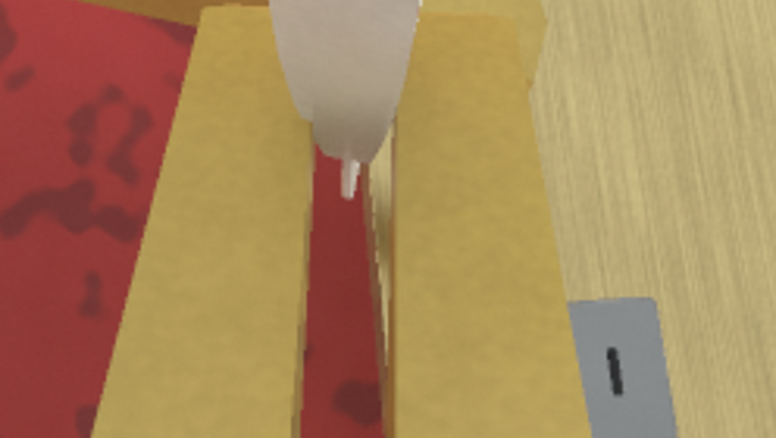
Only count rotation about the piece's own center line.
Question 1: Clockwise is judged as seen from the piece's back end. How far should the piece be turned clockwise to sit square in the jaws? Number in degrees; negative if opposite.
-10
